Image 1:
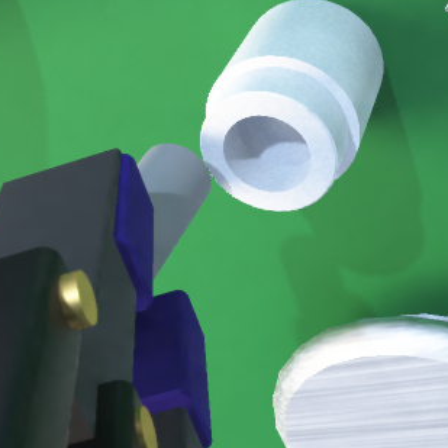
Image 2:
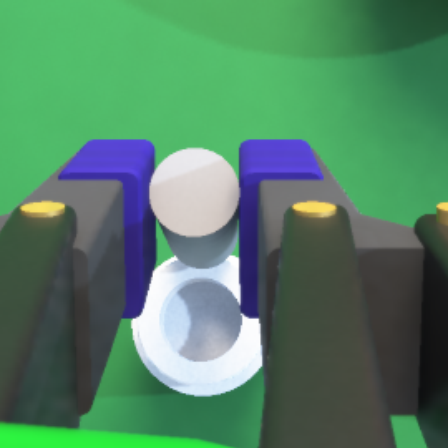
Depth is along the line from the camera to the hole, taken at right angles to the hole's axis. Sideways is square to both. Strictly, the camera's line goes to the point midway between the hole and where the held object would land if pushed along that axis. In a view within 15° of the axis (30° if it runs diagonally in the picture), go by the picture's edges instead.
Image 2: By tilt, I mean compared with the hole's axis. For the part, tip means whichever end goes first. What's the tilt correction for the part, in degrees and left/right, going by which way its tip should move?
2° right

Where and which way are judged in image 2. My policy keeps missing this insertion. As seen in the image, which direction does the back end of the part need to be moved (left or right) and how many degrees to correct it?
Left, 2 degrees

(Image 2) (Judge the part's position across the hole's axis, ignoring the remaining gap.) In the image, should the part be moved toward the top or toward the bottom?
Bottom

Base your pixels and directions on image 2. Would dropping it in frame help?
Yes
